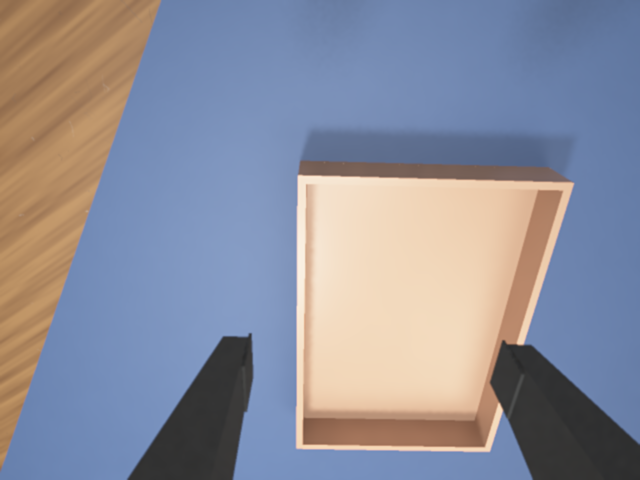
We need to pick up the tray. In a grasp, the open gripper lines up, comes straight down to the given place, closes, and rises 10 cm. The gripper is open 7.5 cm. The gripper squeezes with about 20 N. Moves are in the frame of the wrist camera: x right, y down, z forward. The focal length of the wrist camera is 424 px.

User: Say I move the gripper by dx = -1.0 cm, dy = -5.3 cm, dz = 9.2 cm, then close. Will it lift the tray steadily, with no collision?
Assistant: Yes

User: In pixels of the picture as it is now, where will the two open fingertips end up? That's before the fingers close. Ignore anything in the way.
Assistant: [262, 205] and [404, 210]
